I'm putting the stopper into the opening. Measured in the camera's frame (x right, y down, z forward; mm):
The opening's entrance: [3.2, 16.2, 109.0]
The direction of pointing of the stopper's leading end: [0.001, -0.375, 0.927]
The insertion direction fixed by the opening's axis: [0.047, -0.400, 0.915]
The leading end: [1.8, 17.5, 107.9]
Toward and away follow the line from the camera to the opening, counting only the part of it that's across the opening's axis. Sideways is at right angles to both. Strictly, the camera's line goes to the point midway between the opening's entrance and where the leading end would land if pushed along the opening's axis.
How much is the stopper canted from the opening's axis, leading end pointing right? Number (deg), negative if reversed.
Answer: -2.6

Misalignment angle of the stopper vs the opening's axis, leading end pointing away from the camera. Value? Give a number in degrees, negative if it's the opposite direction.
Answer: +1.7

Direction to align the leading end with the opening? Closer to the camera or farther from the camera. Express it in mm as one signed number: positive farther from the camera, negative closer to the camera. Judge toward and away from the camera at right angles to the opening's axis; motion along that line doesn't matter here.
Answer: -0.7

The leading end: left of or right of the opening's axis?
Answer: Left
